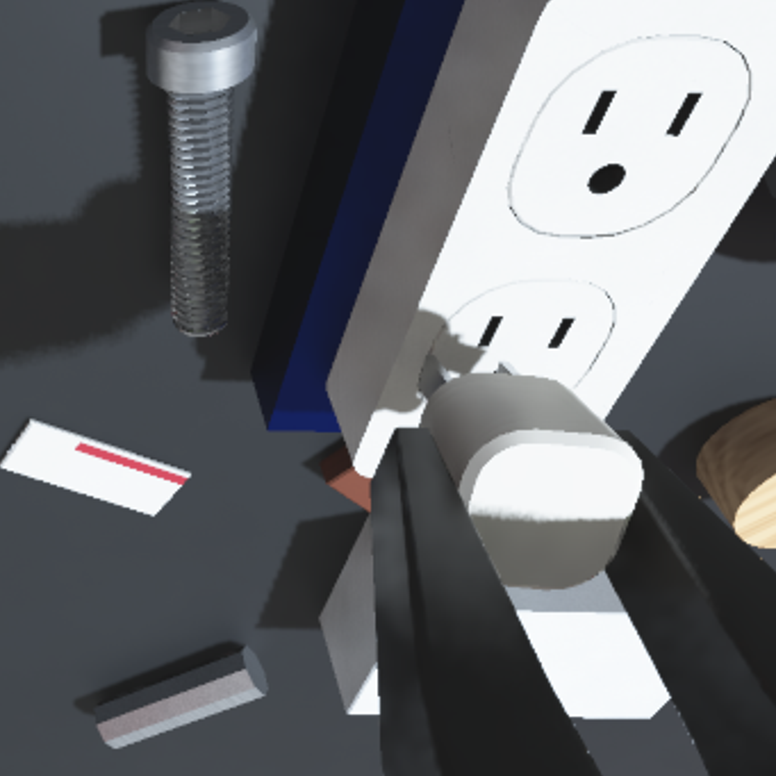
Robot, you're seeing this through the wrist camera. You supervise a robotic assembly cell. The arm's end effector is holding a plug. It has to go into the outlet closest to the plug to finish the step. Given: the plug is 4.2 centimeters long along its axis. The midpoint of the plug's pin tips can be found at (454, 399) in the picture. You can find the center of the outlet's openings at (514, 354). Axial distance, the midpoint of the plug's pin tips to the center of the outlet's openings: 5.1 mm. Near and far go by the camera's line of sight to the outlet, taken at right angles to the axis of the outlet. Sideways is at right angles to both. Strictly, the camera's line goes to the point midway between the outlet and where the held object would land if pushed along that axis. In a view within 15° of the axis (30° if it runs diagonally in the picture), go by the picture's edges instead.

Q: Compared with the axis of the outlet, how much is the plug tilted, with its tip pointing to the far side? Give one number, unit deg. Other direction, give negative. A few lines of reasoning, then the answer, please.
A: If it were straight, the plug would be seen about 49° from end-on
It's seen about 30° from end-on
Its rear end leans 49 - 30 = 19° to the near side, so its tip points to the far side
Answer: 19
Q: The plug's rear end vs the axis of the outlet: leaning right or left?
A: Right
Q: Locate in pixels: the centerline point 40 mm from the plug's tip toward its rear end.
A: (540, 512)
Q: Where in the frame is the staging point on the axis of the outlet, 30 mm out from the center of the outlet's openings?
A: (586, 478)
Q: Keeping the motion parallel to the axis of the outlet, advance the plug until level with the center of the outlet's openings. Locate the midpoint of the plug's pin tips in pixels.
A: (445, 380)
